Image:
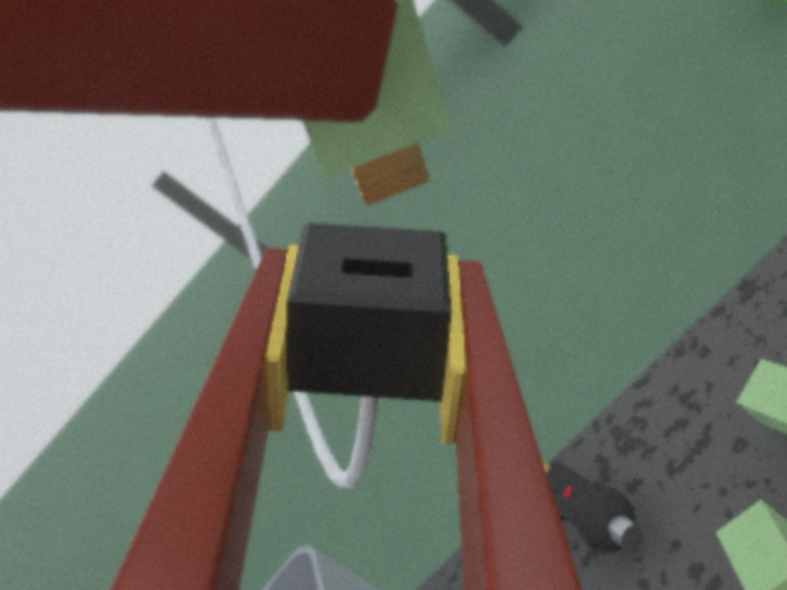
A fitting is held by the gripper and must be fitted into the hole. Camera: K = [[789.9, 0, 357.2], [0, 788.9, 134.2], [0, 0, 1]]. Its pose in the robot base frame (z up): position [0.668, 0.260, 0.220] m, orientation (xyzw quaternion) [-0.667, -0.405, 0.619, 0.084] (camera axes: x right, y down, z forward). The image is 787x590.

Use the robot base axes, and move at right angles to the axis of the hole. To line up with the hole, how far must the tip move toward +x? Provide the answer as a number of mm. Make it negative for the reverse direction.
-1.2
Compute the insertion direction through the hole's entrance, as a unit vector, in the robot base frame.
[0.00, -0.78, -0.62]
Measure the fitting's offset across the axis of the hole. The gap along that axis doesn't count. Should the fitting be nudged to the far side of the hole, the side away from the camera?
Yes
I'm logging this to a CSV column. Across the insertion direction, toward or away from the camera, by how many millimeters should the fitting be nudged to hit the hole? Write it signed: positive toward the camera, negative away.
-1.3
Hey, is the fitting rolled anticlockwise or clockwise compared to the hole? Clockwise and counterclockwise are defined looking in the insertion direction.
Anticlockwise
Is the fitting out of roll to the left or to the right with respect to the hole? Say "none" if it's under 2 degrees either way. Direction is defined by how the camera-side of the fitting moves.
Right
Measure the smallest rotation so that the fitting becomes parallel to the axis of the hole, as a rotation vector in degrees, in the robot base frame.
[-19, -4, 5]
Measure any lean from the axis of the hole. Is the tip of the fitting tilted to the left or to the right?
The tip is tilted to the right.
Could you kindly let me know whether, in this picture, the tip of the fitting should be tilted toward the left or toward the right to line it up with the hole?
The tip should be tilted toward the left.
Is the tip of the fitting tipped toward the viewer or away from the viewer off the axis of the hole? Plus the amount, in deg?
Away, 6 degrees
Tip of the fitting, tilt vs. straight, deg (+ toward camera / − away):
-6°
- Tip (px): [395, 187]
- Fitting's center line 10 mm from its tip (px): [373, 125]
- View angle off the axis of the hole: 54 degrees
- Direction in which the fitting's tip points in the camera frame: [0.29, 0.82, 0.49]
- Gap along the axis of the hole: 13.7 mm
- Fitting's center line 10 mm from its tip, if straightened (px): [399, 119]
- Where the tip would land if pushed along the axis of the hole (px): [389, 273]
